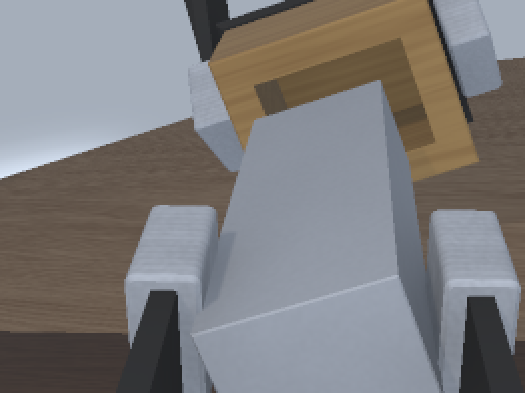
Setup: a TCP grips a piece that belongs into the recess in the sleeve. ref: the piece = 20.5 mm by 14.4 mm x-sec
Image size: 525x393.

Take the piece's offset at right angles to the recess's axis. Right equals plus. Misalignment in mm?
-2 mm

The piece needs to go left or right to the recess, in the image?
Right
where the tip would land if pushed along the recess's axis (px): [333, 117]
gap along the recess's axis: 11 mm
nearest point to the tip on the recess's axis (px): [345, 137]

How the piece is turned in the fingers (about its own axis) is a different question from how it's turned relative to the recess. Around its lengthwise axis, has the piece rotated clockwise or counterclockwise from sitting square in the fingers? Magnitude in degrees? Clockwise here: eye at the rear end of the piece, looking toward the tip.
20° counterclockwise
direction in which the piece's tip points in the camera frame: [0.04, -0.31, 0.95]
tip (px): [332, 141]
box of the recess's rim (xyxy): [253, 37, 435, 187]
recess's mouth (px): [345, 114]
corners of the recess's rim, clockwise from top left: [253, 85], [400, 37], [435, 143], [293, 187]

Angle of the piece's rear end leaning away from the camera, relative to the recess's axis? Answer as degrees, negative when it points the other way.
0

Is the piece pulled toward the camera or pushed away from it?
pushed
